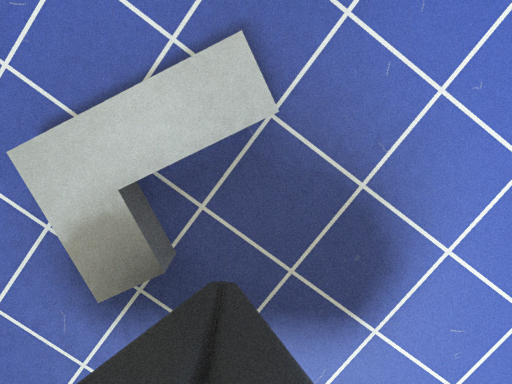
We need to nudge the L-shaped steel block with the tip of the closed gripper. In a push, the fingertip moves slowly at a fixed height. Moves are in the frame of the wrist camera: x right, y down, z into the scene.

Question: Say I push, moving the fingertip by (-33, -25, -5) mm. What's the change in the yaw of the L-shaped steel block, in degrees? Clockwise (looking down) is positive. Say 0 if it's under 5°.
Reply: 30

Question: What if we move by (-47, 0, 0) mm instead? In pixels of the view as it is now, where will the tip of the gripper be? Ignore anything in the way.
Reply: (75, 301)
